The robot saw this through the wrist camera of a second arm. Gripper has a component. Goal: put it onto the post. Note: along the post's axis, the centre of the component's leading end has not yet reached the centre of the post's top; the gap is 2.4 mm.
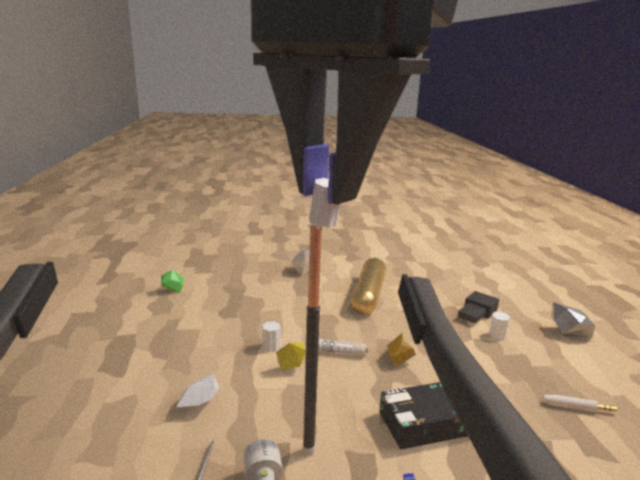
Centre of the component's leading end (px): [322, 221]
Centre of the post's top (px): [316, 225]
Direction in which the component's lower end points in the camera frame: [-0.17, 0.91, 0.39]
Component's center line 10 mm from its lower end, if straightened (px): [323, 203]
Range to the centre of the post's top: 24.8 cm
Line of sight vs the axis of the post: 70.5°
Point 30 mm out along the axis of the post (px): [317, 168]
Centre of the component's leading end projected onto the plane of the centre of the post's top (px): [322, 226]
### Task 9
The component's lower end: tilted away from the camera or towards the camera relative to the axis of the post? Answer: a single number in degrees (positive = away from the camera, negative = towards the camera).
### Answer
+1.9
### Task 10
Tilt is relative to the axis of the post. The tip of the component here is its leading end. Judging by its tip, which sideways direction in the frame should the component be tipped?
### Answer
Right
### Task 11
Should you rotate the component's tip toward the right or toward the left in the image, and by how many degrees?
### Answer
Toward the right, 7.7°
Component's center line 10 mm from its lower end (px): [325, 203]
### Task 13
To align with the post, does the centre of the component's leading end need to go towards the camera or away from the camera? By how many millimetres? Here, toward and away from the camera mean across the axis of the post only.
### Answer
1.0 mm away
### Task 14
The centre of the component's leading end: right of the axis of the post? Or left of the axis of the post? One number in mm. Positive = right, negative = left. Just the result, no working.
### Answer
+3.3
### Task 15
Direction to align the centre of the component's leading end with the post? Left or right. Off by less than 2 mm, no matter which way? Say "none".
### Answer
Left
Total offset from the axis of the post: 3.4 mm
